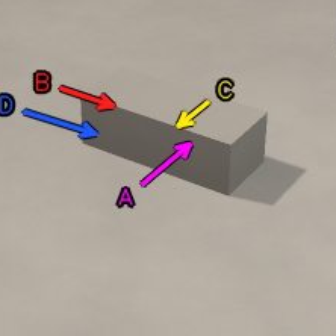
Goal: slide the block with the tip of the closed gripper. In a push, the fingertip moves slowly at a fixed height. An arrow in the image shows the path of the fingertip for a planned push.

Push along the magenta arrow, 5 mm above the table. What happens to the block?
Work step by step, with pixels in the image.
The push goes from (142, 183) to (189, 144).
In the image, it goes mostly right.
The center of mass is at (172, 128). Projected to the push's height, it's at (172, 144).
The push's line passes below the center of mass.
Pushing right, below the center of mass, turns it counterclockwise.
Answer: It slides, and turns counterclockwise by about 25° (seen from above).
